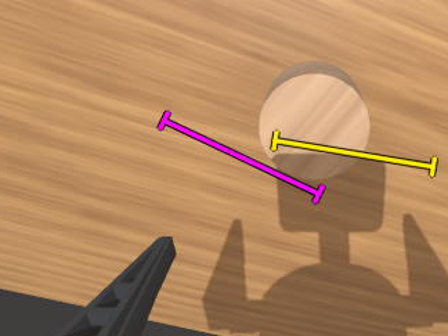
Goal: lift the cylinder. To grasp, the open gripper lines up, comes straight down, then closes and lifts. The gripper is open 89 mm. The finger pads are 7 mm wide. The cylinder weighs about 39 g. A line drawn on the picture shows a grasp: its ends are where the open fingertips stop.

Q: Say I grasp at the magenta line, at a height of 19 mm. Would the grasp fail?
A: Yes.
